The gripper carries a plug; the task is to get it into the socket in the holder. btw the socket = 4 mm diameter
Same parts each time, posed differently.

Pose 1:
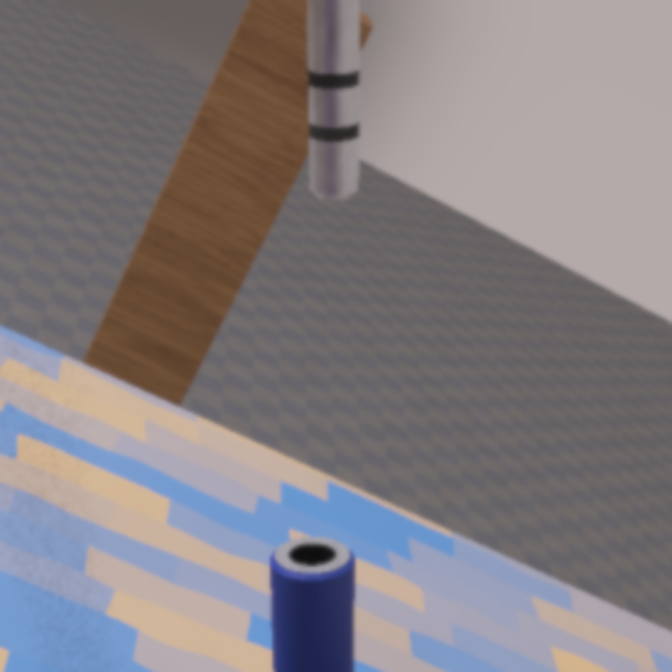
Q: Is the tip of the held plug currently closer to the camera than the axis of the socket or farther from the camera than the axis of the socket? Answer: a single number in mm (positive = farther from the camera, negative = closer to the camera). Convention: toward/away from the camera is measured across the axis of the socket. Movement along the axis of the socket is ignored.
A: 1.1

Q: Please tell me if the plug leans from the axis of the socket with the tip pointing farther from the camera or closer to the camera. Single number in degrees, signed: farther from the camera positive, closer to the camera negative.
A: 0
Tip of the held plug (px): (334, 195)
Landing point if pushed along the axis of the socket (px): (335, 548)
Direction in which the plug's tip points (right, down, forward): [0.01, 0.84, 0.54]

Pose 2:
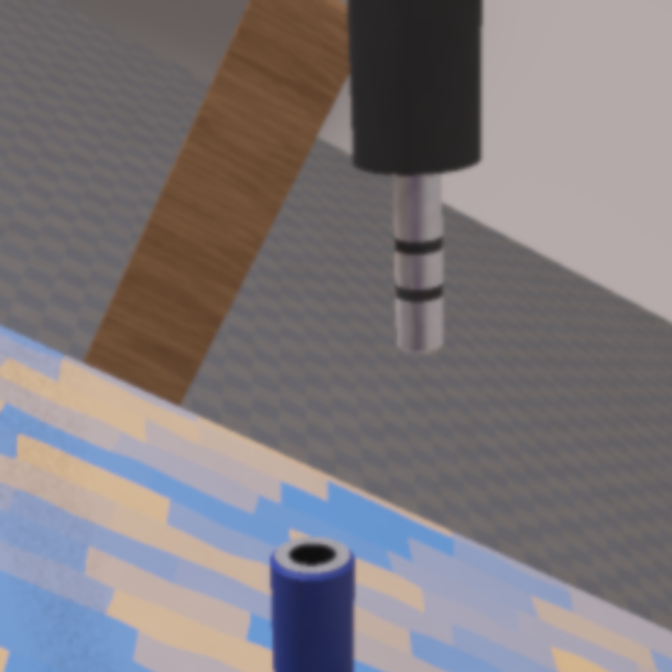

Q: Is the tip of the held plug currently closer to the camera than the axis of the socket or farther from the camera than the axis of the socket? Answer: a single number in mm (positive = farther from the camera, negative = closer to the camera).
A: 1.8

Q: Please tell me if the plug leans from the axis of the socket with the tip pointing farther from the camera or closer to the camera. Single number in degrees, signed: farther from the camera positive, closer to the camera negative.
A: -2
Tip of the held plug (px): (420, 349)
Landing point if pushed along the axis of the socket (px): (415, 544)
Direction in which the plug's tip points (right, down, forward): [0.05, 0.86, 0.51]

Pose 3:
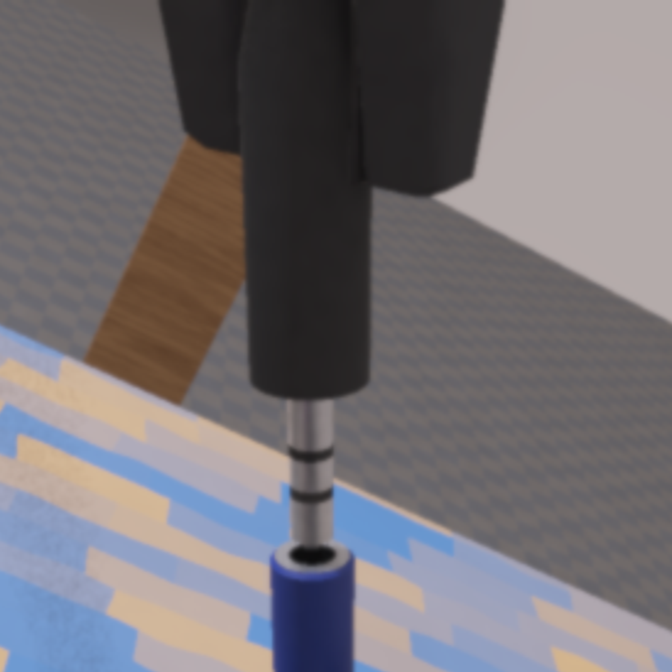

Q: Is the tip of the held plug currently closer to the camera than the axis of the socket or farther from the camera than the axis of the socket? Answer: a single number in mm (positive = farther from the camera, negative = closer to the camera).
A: 0.0

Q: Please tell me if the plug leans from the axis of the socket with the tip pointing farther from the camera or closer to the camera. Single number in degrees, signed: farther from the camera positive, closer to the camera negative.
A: 0
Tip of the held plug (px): (312, 541)
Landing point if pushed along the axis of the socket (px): (312, 554)
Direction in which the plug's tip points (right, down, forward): [0.01, 0.84, 0.54]

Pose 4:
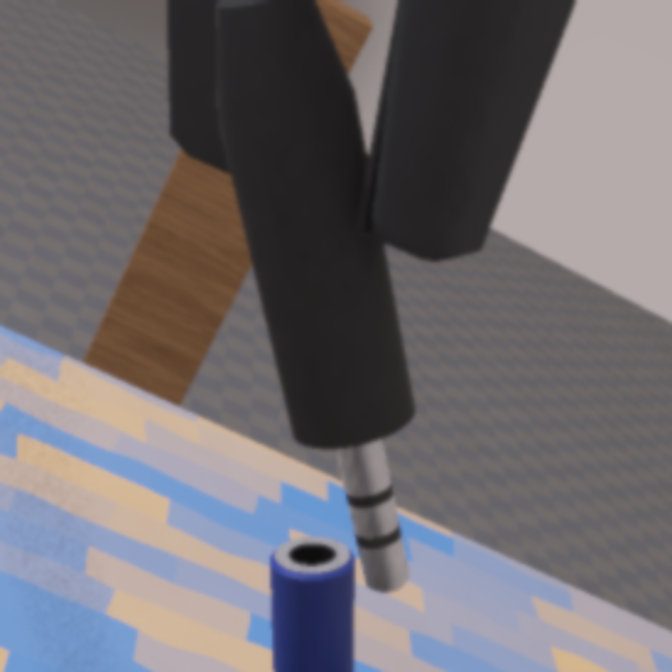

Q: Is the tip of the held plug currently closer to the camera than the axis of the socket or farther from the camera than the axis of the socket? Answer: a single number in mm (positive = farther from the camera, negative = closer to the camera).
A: -5.6

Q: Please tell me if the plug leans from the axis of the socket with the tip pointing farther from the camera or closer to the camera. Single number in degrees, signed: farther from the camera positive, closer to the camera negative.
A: 0
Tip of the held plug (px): (389, 585)
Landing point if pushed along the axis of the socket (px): (388, 589)
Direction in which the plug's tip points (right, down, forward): [0.21, 0.83, 0.52]
